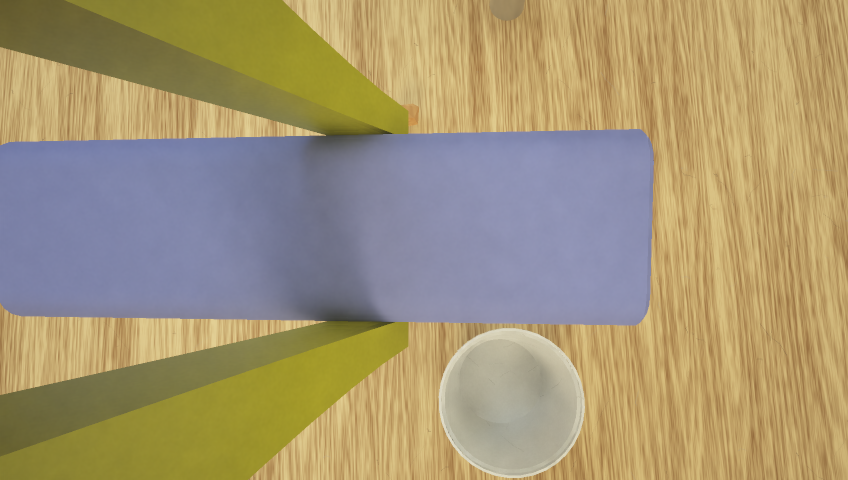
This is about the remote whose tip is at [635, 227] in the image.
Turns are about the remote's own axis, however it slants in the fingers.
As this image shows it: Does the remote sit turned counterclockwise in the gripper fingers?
no

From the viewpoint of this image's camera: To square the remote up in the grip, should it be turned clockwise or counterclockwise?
counterclockwise

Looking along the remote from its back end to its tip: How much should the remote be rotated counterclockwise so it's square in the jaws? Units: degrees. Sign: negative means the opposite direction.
+4
